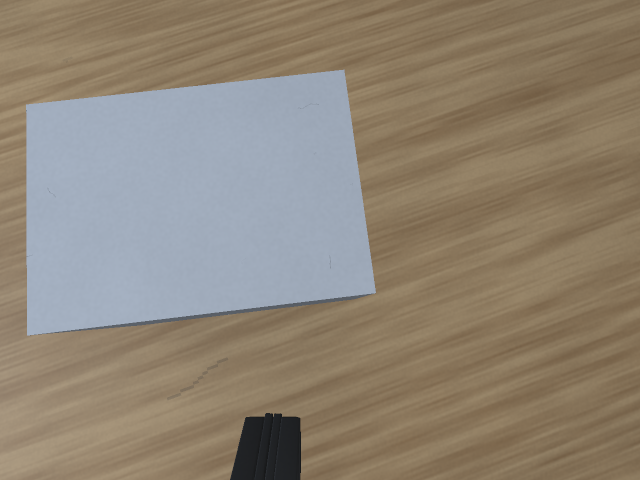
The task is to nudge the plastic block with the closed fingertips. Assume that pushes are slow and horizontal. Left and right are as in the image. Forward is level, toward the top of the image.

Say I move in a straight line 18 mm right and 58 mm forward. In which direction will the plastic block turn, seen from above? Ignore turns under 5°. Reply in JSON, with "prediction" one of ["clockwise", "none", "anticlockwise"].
{"prediction": "anticlockwise"}

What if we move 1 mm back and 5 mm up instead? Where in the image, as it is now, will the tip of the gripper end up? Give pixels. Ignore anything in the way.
(271, 447)

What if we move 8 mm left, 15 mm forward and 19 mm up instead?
(222, 380)
